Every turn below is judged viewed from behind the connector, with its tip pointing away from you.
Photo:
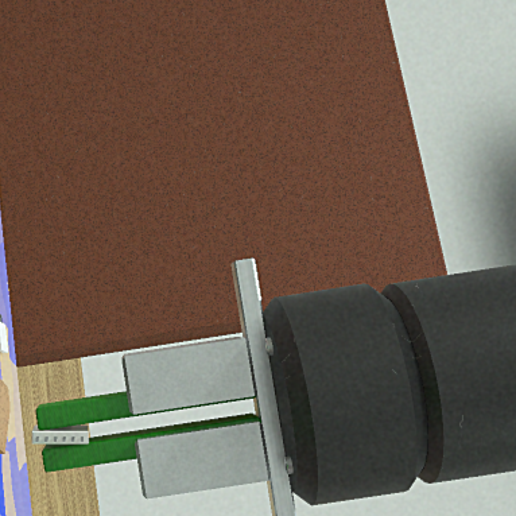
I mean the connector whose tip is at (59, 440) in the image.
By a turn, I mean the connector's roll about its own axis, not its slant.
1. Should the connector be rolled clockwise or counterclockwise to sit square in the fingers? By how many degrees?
Clockwise, 8.7°
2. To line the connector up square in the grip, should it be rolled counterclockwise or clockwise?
Clockwise
